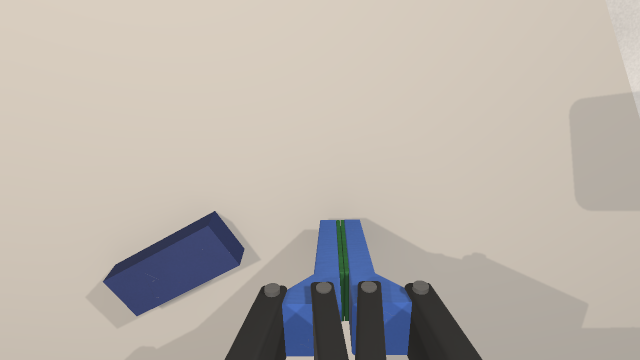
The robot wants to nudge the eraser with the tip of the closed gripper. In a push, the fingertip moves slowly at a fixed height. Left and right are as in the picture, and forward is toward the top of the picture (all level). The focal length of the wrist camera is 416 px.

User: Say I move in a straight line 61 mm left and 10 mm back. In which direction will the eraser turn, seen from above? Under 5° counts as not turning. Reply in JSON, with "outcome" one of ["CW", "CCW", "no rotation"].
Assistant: {"outcome": "no rotation"}
